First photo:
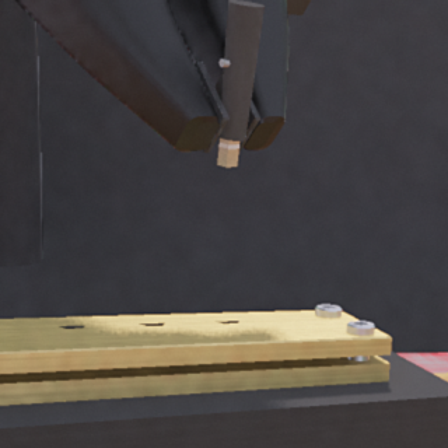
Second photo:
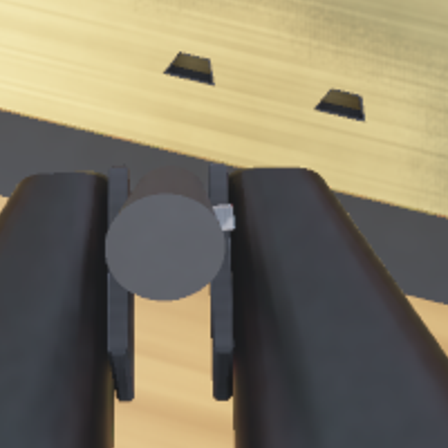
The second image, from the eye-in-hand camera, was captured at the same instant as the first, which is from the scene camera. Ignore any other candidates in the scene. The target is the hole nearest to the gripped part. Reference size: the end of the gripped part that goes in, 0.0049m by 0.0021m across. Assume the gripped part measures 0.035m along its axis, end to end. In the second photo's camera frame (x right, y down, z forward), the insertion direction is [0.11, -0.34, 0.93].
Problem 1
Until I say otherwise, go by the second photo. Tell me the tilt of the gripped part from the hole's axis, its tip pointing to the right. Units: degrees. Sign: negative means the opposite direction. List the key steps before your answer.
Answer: Tip at [170, 191]
30 mm back along its center line: [165, 237]
If it were straight, that would be at [149, 323]
The difference has a component of 13.9 px to the right
At about 14.36 px/mm, that's 13.9 / 14.36 = 1.0 mm
Its back end leans asin(1.0 / 30) = 2° that way, so its tip points to the left
=> -2
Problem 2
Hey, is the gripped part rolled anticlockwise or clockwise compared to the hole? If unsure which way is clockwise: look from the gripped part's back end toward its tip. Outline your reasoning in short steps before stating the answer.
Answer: Across its tip, its midline runs from [144, 194] to [196, 188]
Matched to the hole, that would run from [144, 184] to [196, 197]
So it's rolled about 20° anticlockwise
=> Anticlockwise
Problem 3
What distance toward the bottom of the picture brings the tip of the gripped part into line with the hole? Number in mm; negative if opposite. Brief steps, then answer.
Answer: Tip at [170, 191], hole at [191, 67]
Gap along the axis ≈ 35.6 mm
Pushed straight in, it lands at [185, 95]
Its miss has a component of 27.4 px toward the bottom of the picture
Scale that way ≈ 8.57 px/mm
Offset = 27.4 / 8.57 = 3.2 mm
=> -3.2
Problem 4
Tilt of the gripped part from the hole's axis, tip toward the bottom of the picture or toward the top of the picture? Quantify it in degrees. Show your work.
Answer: Tip at [170, 191]
30 mm back along its center line: [165, 237]
If it were straight, that would be at [149, 323]
The difference has a component of 83.5 px toward the top of the picture
At about 13.32 px/mm, that's 83.5 / 13.32 = 6.3 mm
Its back end leans asin(6.3 / 30) = 12° that way, so its tip points toward the bottom of the picture
=> Down, 12°
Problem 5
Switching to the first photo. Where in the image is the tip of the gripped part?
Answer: [228, 165]
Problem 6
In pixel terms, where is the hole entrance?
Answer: [228, 322]
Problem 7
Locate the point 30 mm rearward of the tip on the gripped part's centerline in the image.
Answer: [243, 28]
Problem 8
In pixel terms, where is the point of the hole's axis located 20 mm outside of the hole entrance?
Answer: [231, 236]
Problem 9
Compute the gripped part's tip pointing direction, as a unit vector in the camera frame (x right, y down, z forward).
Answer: [-0.17, 0.89, 0.43]
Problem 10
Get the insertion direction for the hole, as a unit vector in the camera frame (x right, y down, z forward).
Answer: [-0.07, 0.96, 0.26]
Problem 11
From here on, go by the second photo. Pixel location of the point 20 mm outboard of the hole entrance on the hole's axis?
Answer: [184, 112]
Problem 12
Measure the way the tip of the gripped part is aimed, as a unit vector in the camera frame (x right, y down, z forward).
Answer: [0.08, -0.14, 0.99]
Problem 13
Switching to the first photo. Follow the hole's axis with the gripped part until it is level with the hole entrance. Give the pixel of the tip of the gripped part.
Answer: [224, 319]
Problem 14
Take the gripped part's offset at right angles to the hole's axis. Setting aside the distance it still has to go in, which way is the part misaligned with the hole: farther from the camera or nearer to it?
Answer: Farther
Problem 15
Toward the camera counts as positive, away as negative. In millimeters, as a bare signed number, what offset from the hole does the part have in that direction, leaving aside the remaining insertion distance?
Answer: -3.1
